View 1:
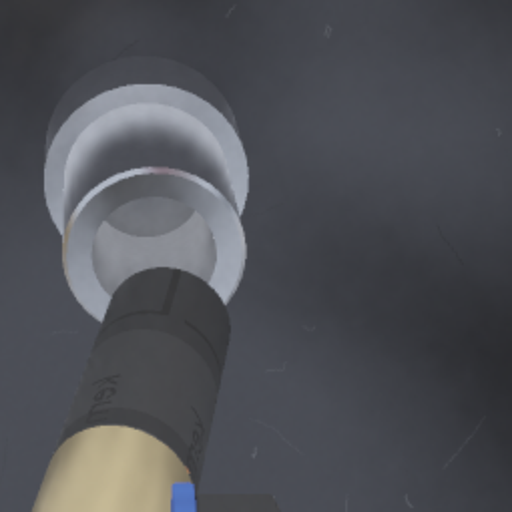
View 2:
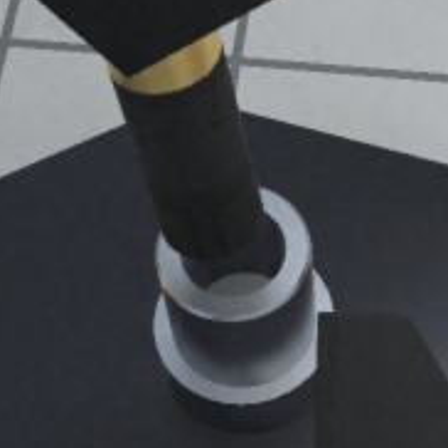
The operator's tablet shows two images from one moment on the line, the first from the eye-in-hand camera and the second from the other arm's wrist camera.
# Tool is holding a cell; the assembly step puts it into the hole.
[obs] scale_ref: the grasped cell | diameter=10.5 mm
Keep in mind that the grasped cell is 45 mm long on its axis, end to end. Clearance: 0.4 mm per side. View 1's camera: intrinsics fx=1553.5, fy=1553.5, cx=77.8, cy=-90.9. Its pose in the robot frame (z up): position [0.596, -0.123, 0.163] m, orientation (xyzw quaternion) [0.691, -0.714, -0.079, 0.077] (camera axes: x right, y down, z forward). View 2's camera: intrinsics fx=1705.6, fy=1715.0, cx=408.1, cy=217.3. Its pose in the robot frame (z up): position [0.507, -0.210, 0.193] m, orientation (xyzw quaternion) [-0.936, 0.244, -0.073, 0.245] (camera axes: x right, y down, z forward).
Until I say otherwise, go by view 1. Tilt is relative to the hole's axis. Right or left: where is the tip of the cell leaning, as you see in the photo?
right

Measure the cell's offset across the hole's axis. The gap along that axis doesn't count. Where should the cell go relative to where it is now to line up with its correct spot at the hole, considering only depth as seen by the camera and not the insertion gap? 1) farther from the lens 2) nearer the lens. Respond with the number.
2

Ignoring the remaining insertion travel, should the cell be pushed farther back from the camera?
No.

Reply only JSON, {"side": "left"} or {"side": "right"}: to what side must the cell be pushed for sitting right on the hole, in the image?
{"side": "left"}

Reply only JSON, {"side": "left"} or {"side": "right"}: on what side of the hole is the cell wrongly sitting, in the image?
{"side": "right"}
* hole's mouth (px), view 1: (154, 255)
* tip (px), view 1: (168, 322)
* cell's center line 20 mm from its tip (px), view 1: (129, 458)
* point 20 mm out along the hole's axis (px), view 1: (166, 368)
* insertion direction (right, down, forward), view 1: [0.00, -0.22, 0.98]
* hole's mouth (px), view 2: (233, 249)
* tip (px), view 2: (213, 220)
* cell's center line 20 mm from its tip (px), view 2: (173, 83)
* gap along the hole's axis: 8.9 mm
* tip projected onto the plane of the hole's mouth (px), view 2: (220, 262)
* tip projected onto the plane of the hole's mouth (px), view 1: (163, 274)

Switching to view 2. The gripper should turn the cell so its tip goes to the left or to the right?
So the tip goes to the left.
